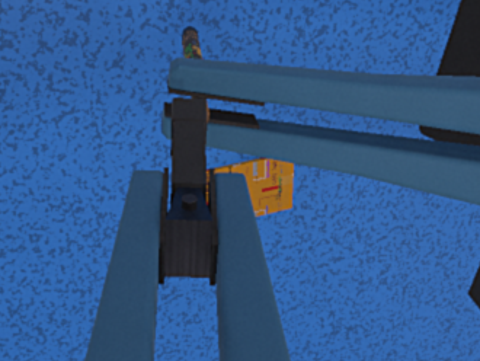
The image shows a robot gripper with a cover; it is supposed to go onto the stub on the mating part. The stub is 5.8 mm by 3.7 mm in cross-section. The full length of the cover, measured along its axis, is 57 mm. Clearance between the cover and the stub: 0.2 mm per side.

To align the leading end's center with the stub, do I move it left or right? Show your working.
Leading end at [188, 116], stub at [201, 118]
Gap along the axis ≈ 3.2 mm
Pushed straight on, it lands at [188, 112]
Its miss has a component of 12.9 px left
Scale that way ≈ 3.69 px/mm
Offset = 12.9 / 3.69 = 3.5 mm
Final answer: Right
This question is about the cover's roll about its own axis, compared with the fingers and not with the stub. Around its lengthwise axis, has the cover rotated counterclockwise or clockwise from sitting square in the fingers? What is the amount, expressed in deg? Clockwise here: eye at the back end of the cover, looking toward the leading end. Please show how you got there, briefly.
Across its leading end, its midline runs from [171, 116] to [205, 117]
Square in the fingers, that would run from [171, 116] to [205, 117]
So it's rolled about 0°
Final answer: 0°
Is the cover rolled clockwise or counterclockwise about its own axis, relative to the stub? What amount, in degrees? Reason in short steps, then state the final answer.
Across its leading end, its midline runs from [171, 116] to [205, 117]
Matched to the stub, that would run from [172, 114] to [205, 119]
So it's rolled about 7° counterclockwise
Final answer: 7° counterclockwise
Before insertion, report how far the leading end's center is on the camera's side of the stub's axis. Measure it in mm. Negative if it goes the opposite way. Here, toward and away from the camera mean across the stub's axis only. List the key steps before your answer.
Leading end at [188, 116], stub at [201, 118]
Gap along the axis ≈ 3.2 mm
Pushed straight on, it lands at [188, 112]
Its miss has a component of 7.1 px towards the camera
Scale that way ≈ 3.54 px/mm
Offset = 7.1 / 3.54 = 2.0 mm
Final answer: 2.0
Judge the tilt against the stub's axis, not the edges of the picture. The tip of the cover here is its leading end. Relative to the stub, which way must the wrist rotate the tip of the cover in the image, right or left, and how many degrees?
Left, 3 degrees
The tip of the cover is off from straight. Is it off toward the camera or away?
toward
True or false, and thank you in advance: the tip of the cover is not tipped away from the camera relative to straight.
True
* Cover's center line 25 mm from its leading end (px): [188, 164]
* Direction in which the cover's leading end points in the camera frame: [0.00, -0.58, 0.81]
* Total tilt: 8°
